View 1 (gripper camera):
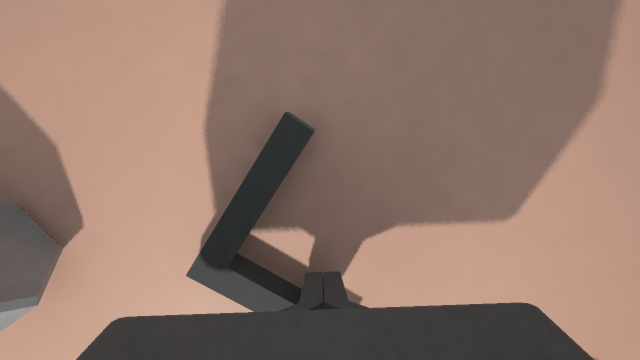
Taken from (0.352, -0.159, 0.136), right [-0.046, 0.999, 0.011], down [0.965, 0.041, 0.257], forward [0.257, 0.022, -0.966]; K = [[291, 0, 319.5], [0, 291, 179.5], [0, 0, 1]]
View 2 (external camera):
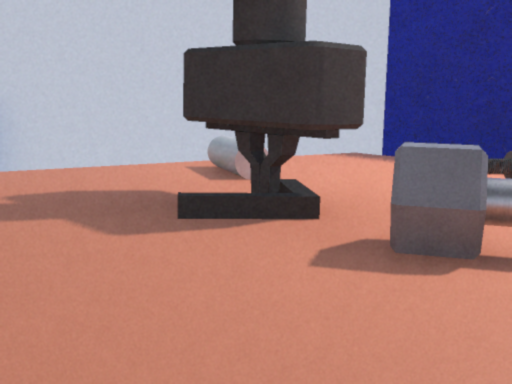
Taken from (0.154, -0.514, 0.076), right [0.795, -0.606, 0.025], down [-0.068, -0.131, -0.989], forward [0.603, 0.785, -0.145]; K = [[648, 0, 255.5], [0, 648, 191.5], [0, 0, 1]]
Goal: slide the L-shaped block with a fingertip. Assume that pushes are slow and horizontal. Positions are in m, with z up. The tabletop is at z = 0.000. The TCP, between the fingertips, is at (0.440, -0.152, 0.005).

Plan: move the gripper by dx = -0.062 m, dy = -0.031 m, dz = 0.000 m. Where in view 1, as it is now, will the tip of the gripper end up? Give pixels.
(262, 160)

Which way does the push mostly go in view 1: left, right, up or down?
up

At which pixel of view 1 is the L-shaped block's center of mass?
(267, 251)

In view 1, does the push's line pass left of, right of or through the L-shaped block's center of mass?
Right of it

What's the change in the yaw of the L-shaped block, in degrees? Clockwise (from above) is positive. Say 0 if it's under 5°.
-17
